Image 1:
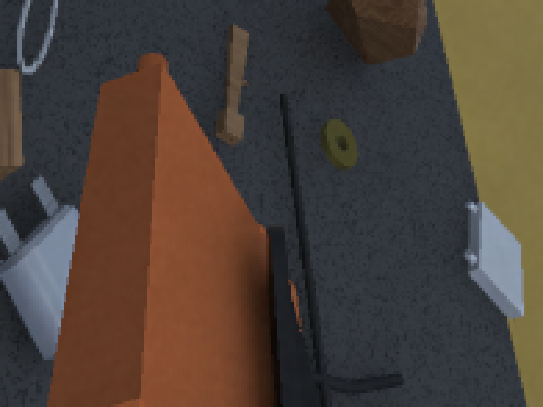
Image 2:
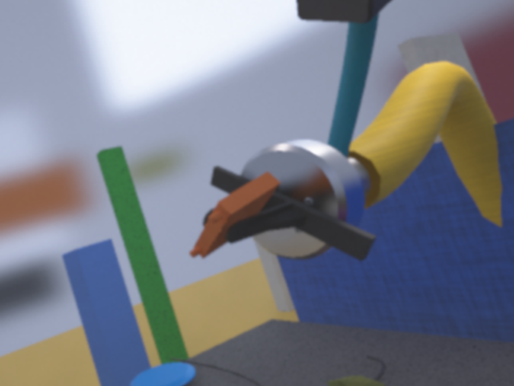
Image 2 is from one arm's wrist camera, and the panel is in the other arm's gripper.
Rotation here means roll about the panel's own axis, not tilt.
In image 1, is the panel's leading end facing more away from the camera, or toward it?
Away

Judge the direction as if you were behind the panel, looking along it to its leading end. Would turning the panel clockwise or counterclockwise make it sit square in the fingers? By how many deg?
23.6° clockwise

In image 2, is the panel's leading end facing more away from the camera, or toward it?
Toward
